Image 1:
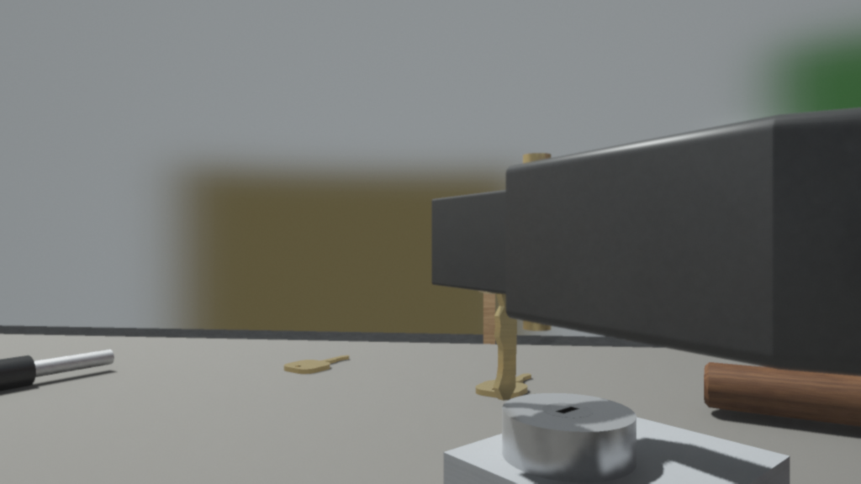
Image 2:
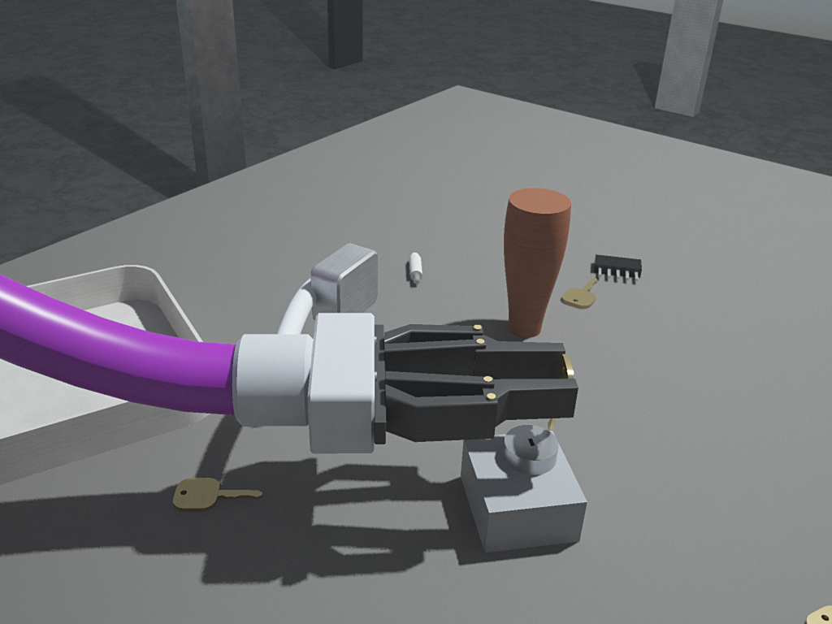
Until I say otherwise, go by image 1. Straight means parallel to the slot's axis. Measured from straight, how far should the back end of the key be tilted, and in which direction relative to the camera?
7°, toward the camera
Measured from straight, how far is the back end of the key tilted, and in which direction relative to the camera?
7°, away from the camera
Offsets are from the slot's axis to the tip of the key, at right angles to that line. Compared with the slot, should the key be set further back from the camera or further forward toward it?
Further forward
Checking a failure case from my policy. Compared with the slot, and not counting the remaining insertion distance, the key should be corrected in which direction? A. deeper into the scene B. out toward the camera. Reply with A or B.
B
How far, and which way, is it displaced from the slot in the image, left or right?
15.6 mm left
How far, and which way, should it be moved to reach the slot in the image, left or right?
15.6 mm right
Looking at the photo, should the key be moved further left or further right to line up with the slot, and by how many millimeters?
Further right, 15.6 mm
